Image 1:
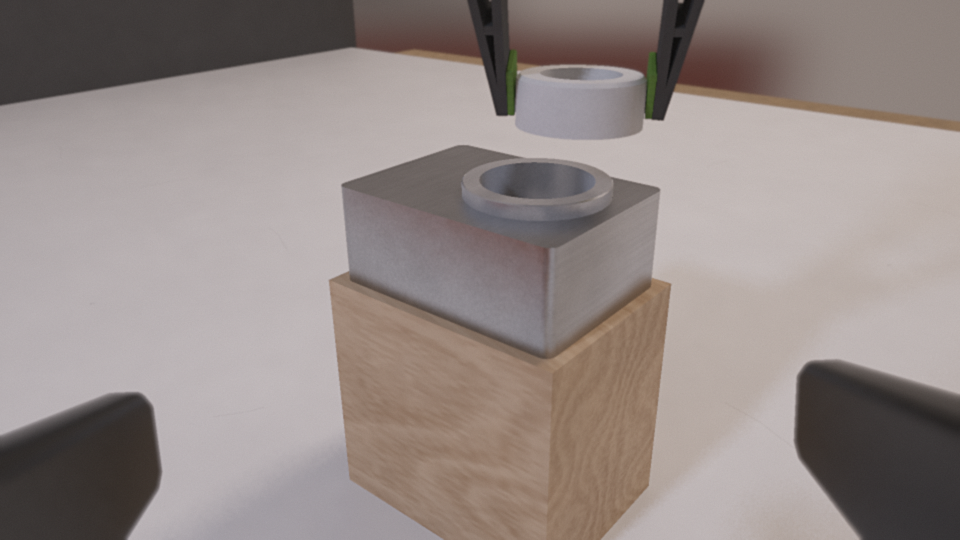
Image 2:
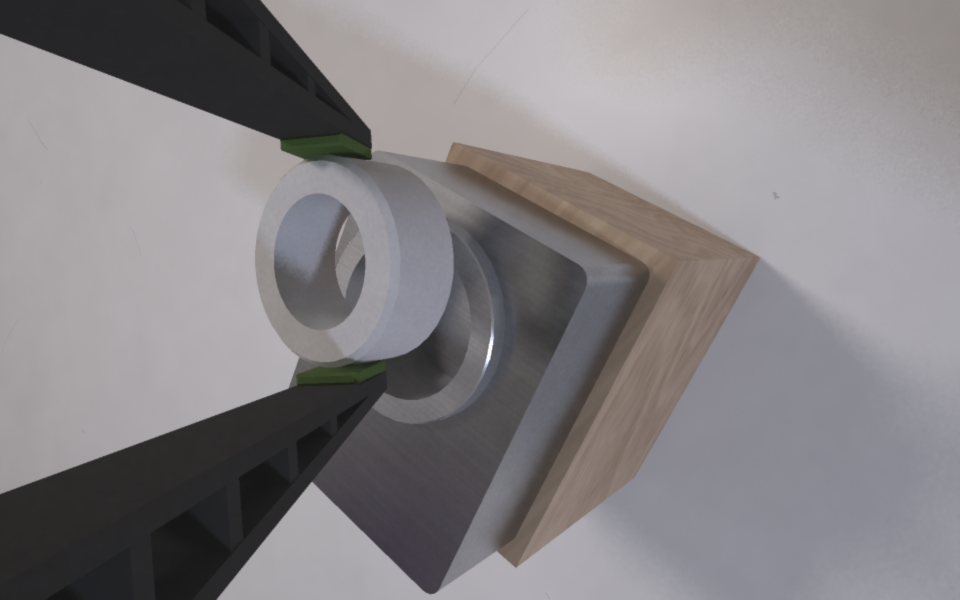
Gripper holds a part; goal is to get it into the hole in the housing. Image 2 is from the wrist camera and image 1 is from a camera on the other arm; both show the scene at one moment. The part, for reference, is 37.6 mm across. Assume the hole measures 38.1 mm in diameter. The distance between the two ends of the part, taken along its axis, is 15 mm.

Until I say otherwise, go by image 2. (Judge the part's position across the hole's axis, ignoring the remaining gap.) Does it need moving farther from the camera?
Yes.

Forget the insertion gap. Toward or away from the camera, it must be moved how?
Away from the camera

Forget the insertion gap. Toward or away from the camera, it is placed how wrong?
Too much toward the camera

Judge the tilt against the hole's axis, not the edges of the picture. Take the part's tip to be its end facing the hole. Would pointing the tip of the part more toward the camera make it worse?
Yes

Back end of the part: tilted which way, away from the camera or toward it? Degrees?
Away from the camera, 2°

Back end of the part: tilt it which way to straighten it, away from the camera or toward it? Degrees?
Toward the camera, 2°

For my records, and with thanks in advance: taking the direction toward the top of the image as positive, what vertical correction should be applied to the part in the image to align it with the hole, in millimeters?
-12.4 mm

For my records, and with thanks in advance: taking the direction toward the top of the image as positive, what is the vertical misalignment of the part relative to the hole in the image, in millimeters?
+12.4 mm
